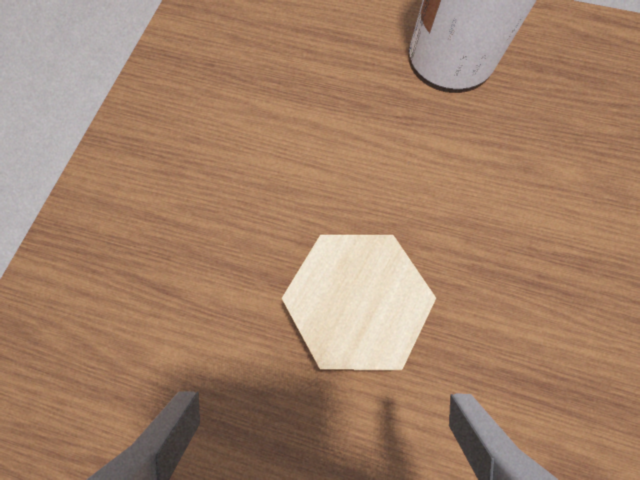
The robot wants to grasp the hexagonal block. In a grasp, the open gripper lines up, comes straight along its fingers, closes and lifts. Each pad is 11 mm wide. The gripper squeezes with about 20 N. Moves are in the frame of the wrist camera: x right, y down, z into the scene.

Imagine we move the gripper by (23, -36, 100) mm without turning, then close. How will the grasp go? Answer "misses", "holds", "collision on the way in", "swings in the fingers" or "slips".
collision on the way in

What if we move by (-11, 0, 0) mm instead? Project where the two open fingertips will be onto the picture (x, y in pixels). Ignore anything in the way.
(163, 407) and (413, 409)

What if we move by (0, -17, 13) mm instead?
(212, 342) and (435, 343)

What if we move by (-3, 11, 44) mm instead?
(227, 383) and (404, 384)

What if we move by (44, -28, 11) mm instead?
(336, 312) and (563, 313)

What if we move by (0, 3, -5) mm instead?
(194, 425) and (455, 427)

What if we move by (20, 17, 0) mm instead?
(261, 460) and (511, 462)

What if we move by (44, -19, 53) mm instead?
(331, 312) and (499, 312)

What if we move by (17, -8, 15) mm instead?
(260, 364) and (479, 366)
